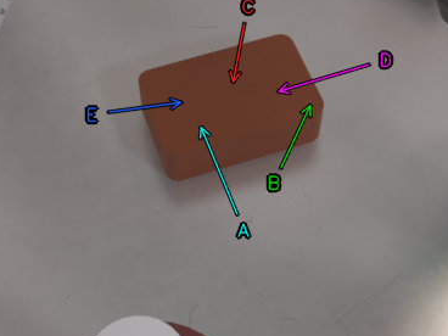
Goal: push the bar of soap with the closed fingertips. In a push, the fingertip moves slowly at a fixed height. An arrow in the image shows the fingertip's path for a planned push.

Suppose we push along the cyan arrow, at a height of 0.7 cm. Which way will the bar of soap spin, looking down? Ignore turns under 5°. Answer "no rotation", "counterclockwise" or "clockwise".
clockwise
